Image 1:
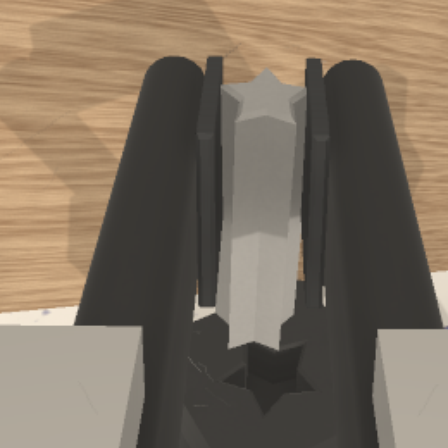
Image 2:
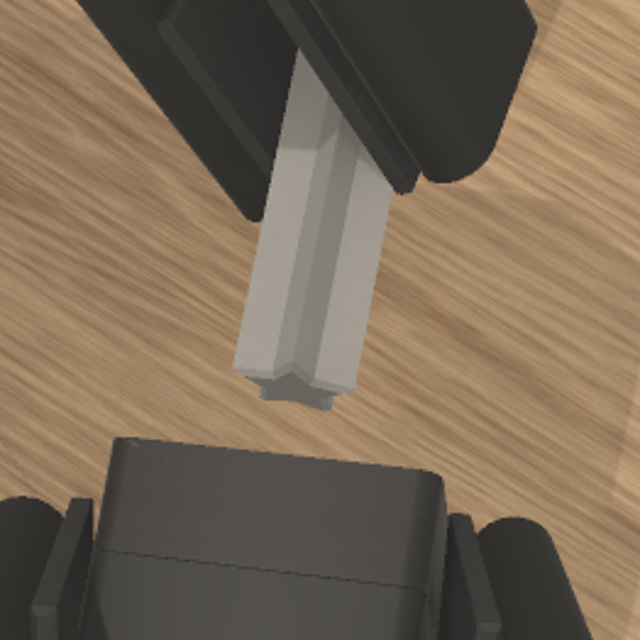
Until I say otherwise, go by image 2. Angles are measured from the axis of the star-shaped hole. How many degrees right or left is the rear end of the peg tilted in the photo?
1.8° right.
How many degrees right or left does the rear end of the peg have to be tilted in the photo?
1.8° left.
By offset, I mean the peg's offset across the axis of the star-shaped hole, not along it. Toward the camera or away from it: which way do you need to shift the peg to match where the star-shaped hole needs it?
Toward
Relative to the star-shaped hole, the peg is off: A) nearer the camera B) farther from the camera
B
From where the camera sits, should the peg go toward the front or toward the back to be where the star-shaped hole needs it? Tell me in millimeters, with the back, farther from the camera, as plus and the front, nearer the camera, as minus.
-1.5 mm
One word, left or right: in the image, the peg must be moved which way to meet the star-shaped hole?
right
